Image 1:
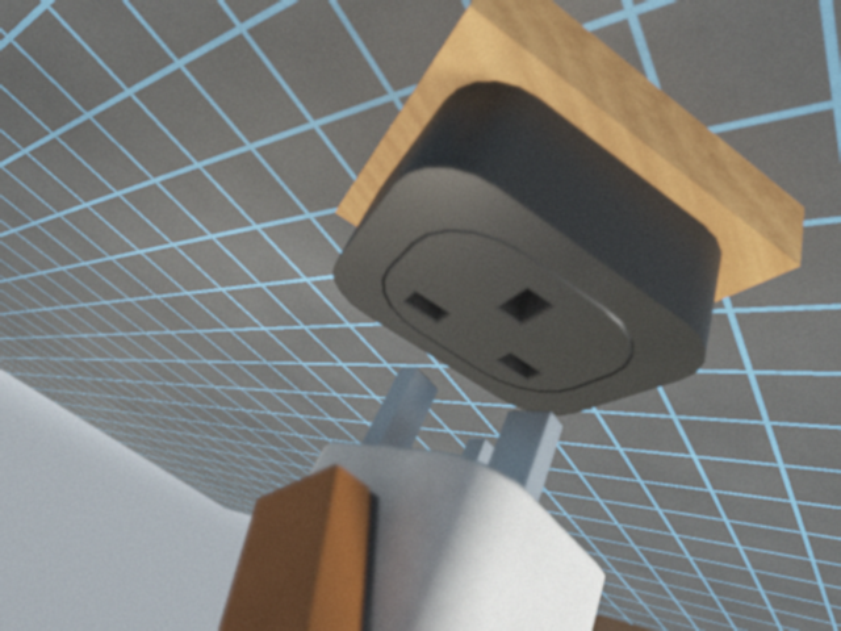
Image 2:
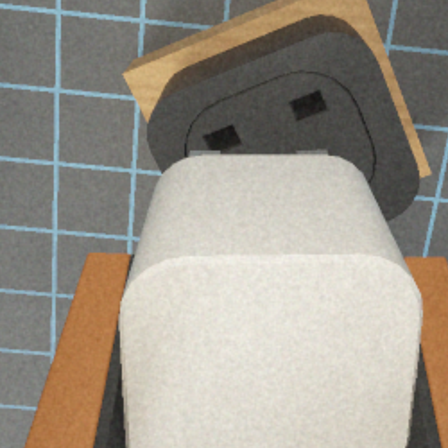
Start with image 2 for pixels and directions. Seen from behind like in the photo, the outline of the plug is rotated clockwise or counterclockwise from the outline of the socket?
clockwise

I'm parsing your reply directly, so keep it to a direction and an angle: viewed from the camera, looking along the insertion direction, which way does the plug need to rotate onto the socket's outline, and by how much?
counterclockwise 23.7°

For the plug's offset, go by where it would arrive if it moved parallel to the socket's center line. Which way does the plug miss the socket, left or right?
left

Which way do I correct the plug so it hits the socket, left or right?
right

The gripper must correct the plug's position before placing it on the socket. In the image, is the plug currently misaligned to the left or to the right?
To the left

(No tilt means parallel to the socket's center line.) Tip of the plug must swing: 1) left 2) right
2

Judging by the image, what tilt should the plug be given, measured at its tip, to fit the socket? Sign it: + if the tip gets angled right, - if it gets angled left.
2.0°

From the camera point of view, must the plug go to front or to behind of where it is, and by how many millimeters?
To front, 1.7 mm

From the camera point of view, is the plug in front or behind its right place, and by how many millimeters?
Behind, 1.7 mm

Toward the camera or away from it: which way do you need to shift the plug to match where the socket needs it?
Toward
